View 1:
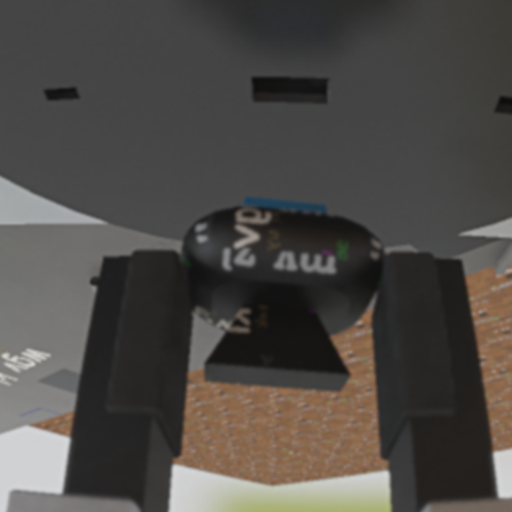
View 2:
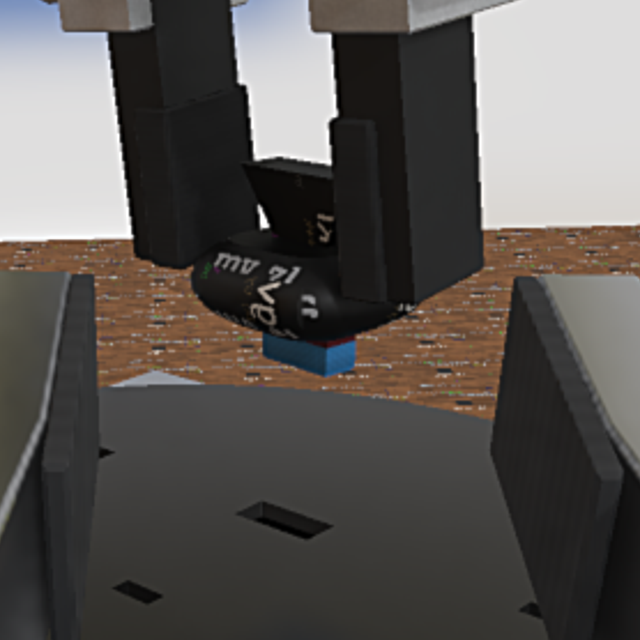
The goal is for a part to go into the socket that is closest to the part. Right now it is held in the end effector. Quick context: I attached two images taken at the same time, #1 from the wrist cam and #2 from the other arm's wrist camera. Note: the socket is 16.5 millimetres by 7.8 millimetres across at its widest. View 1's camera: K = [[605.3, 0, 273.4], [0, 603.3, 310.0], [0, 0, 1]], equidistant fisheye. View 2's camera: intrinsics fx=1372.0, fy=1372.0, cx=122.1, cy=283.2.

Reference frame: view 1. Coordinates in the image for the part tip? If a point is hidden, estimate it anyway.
(283, 210)

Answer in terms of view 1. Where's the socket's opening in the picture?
(290, 90)

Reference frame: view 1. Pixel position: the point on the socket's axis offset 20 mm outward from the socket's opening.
(287, 159)

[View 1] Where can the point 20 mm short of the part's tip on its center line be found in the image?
(279, 301)

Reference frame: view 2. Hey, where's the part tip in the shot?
(307, 363)

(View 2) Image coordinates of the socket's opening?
(283, 519)

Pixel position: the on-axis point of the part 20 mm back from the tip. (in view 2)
(308, 251)

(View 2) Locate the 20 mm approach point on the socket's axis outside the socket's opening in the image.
(283, 413)

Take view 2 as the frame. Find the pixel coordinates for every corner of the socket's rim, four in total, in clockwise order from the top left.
(234, 513), (262, 500), (334, 526), (306, 540)

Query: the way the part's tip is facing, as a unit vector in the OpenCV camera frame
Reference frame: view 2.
[0.02, 0.97, 0.25]

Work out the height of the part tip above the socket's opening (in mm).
27.7

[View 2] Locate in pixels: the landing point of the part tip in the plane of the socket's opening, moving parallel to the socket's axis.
(307, 509)

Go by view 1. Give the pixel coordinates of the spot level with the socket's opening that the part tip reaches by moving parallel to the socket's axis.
(287, 109)

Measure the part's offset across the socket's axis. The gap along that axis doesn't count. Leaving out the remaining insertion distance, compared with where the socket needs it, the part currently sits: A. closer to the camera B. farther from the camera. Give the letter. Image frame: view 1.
B

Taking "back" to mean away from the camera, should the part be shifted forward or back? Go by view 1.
forward

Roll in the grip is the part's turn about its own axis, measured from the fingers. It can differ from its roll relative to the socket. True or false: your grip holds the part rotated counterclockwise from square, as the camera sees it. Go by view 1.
False

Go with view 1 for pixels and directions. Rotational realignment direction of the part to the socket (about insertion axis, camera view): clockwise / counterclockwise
counterclockwise

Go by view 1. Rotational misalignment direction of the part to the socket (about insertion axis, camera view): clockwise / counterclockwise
clockwise

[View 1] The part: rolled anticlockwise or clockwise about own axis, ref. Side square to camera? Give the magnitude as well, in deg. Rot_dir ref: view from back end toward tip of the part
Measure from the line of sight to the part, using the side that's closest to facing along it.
5° clockwise

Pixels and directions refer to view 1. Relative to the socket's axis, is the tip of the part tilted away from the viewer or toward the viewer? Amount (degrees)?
0°

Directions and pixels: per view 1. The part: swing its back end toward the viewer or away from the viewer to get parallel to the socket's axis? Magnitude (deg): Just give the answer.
0°

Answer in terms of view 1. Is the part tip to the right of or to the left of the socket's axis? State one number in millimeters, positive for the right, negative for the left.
-0.4

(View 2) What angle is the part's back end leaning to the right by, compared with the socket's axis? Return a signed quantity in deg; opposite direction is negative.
1
